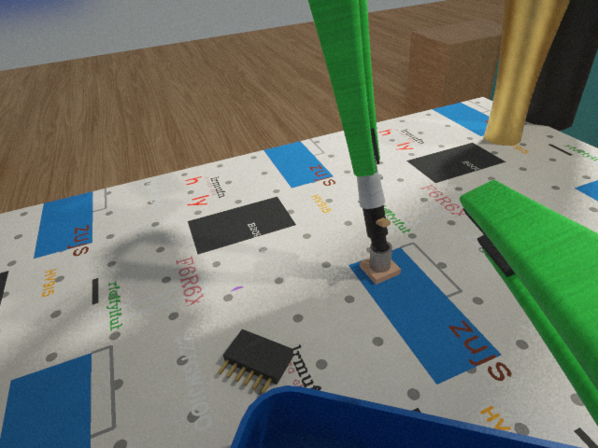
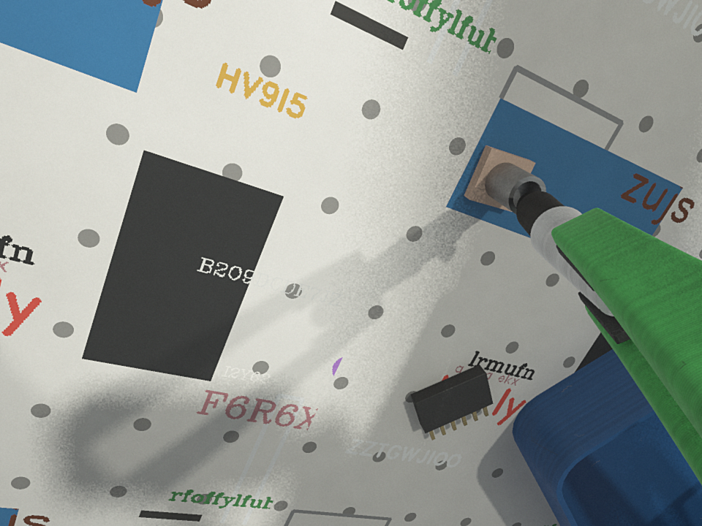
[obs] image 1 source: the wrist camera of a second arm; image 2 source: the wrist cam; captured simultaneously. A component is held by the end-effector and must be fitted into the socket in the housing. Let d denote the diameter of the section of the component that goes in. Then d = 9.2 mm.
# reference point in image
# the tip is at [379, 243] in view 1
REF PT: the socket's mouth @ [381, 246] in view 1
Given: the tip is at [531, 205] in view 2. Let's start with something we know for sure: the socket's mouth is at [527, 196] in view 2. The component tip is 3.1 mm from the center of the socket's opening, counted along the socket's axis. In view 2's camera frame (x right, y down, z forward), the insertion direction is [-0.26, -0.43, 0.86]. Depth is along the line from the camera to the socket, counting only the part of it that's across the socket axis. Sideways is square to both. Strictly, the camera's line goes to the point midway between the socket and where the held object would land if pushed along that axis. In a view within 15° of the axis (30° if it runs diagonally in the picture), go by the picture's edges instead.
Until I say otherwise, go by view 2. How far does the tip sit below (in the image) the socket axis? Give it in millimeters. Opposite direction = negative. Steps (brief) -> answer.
Tip at [531, 205], socket at [527, 196]
Gap along the axis ≈ 3.1 mm
Pushed straight in, it lands at [525, 201]
Its miss has a component of 5.4 px down in the image
Scale that way ≈ 3.27 px/mm
Offset = 5.4 / 3.27 = 1.7 mm
Answer: 1.7
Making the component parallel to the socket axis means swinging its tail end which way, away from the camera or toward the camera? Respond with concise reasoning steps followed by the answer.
If it were straight, the component would be seen about 39° from end-on
It's seen about 23° from end-on
Its tail end leans 39 - 23 = 16° toward the camera, so its tip points away from the camera
Answer: Away
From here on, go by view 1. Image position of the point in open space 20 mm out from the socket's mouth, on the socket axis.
[382, 220]
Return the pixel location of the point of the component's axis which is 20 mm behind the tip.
[374, 213]
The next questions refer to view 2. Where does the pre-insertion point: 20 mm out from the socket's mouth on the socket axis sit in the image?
[565, 219]
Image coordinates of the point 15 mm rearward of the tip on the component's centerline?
[545, 220]
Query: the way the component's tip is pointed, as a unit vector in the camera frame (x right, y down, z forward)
[0.02, -0.38, 0.92]
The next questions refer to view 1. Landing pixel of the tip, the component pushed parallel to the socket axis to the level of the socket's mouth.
[379, 247]
